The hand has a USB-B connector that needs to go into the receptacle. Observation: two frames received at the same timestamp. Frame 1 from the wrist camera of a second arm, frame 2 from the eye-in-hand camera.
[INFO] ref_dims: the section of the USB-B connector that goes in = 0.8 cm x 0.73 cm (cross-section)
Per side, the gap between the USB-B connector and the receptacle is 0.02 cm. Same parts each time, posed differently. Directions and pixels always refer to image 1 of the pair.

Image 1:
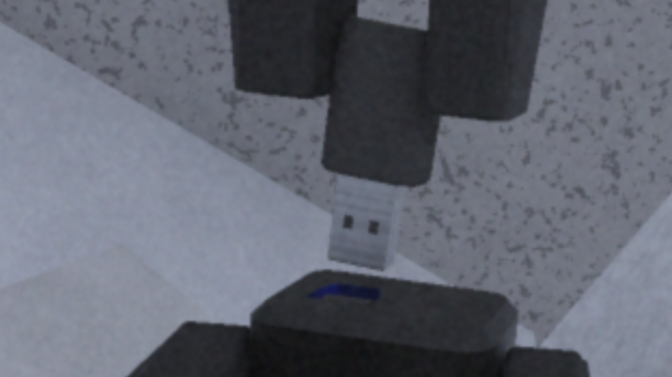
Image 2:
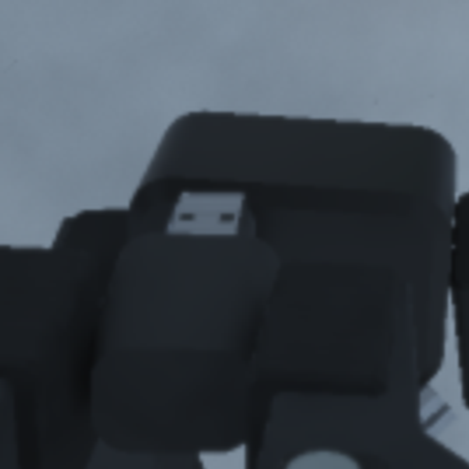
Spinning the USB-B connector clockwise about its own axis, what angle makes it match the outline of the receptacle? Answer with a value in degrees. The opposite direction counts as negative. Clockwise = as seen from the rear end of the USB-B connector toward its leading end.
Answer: 1
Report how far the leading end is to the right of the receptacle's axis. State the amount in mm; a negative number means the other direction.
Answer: 1.9
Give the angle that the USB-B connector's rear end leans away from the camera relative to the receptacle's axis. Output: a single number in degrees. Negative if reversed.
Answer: 1
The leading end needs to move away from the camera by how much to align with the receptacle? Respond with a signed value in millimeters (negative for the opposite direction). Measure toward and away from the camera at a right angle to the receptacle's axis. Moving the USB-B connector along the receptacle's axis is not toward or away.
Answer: -8.1
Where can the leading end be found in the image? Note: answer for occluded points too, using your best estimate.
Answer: (364, 260)

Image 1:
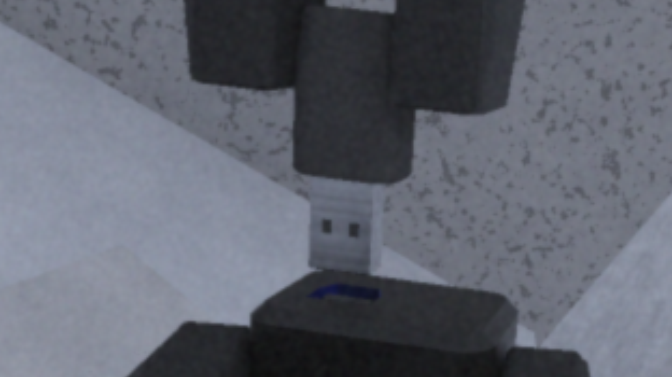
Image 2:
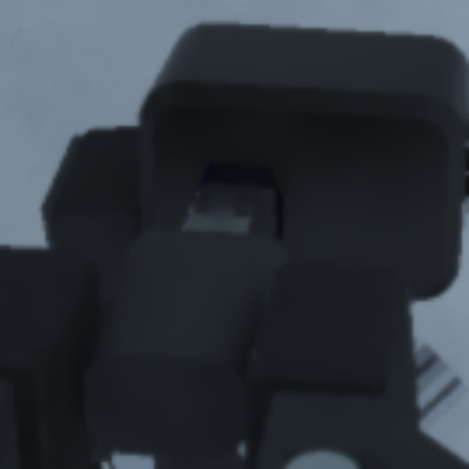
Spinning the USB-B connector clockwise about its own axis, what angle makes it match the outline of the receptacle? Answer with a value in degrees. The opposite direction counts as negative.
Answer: 0
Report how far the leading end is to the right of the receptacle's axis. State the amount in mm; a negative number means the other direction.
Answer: 0.0
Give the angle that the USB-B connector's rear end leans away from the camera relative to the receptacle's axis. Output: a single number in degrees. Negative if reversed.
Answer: 0
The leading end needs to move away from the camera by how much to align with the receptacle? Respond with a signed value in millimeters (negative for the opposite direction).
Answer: 0.0
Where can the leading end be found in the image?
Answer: (349, 265)

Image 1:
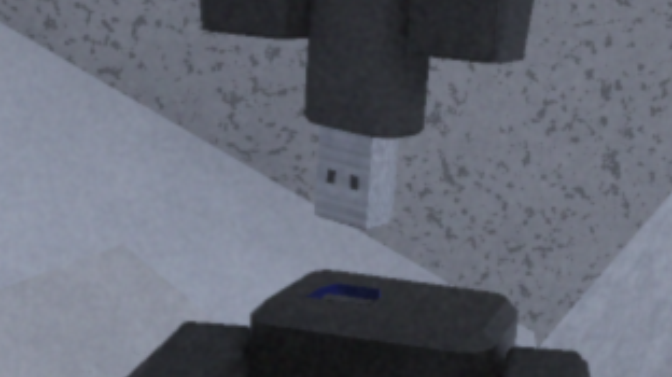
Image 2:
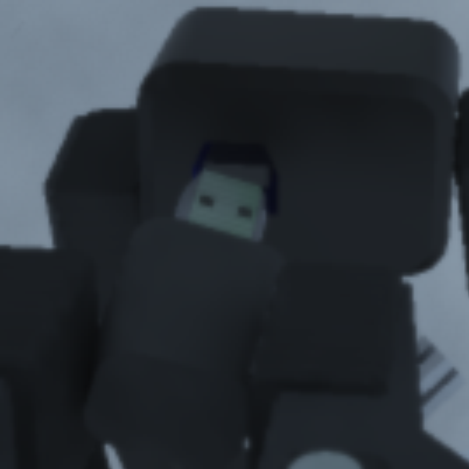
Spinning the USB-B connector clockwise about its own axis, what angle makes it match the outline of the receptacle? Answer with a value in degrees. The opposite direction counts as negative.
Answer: -17
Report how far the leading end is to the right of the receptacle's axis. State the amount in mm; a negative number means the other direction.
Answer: 0.8
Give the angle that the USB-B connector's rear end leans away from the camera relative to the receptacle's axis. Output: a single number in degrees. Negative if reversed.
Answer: -3
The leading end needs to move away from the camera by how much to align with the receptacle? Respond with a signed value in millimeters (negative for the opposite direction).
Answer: -1.1
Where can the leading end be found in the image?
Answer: (357, 218)

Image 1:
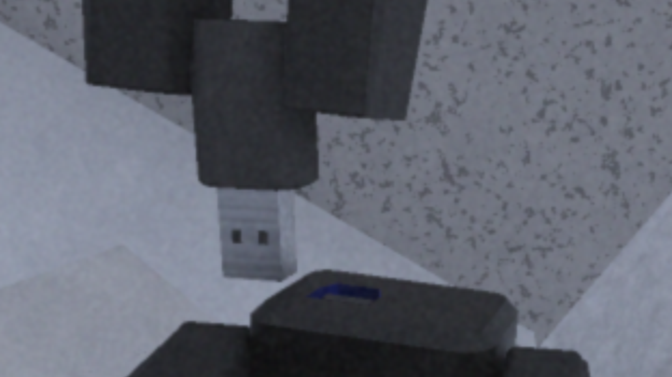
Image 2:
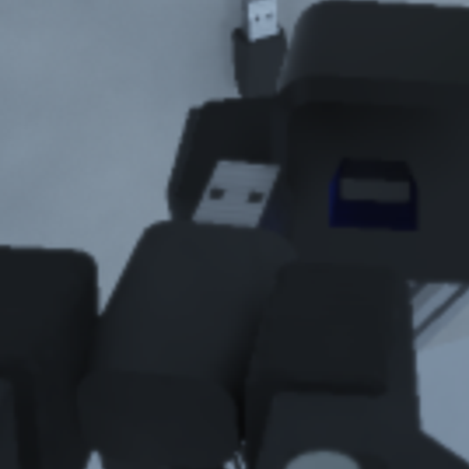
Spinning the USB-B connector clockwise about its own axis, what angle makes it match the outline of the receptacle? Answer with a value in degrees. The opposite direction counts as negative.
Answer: 0
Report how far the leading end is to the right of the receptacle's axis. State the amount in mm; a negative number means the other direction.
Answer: -10.5
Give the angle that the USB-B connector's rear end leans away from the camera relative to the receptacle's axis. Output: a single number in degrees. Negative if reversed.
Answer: 1
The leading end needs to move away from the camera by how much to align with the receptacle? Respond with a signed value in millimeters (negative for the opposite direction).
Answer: -4.2
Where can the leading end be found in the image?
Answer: (265, 273)
